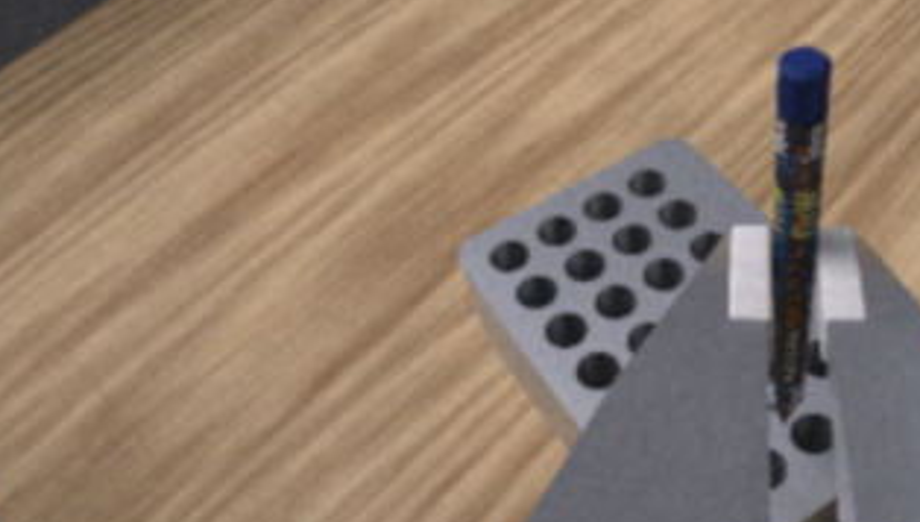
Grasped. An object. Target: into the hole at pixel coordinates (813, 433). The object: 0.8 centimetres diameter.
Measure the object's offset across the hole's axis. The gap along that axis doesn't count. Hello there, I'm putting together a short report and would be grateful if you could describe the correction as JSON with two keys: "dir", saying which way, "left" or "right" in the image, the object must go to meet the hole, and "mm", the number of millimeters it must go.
{"dir": "right", "mm": 7.1}

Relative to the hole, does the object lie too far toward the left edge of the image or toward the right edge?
It lies too far toward the left edge.

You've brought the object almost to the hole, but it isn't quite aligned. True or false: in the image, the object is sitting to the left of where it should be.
True

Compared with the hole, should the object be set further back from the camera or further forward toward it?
Further back

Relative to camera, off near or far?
Near

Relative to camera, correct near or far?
Far
